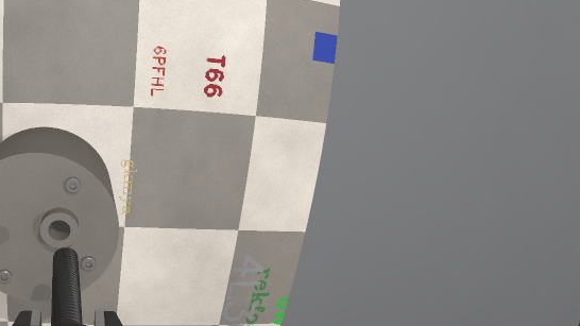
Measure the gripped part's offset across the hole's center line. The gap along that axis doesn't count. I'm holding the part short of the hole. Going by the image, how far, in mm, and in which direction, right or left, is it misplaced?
2.7 mm, right
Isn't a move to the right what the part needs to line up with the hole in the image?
No
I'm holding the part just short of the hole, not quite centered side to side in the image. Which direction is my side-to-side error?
Rightward.
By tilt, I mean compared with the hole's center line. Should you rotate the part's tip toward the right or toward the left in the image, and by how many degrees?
Toward the right, 2°
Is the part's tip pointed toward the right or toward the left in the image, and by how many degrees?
Toward the left, 2°
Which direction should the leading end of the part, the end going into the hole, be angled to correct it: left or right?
right
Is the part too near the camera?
Yes
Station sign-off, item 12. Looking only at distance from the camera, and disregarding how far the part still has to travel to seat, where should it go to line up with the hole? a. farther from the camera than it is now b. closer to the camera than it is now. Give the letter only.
a
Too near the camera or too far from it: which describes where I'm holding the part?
Too near the camera.
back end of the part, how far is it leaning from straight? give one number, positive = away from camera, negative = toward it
+4°
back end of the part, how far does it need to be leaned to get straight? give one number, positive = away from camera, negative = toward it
-4°
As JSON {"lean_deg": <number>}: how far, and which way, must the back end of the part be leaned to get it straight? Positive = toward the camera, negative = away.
{"lean_deg": 4}
